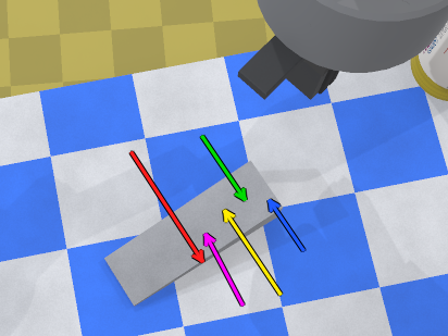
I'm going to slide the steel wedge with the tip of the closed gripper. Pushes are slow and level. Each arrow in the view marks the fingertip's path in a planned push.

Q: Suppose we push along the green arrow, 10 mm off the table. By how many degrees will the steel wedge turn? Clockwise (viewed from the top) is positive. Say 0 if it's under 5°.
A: 24
